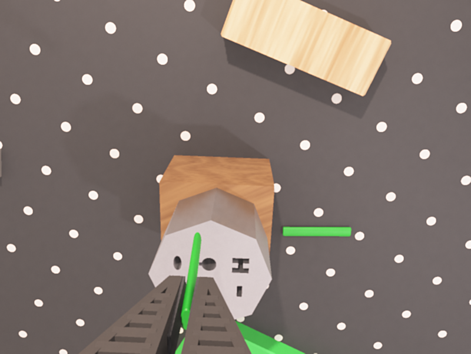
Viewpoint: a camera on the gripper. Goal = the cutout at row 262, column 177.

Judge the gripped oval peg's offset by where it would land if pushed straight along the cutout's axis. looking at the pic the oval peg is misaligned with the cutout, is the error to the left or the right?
to the right
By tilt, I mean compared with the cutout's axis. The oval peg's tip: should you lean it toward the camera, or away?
toward
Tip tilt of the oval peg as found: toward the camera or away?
As found, the tip is tilted 2° away from the camera.
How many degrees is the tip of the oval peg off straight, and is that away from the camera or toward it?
2°, away from the camera
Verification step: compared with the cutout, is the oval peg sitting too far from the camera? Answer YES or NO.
NO
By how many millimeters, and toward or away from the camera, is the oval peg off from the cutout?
36.3 mm toward the camera.
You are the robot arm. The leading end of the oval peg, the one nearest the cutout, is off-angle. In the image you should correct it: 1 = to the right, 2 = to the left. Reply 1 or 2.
1
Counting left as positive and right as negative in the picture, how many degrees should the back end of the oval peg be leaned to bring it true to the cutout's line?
2°
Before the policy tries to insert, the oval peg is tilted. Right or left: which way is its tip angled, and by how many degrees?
Left, 2 degrees
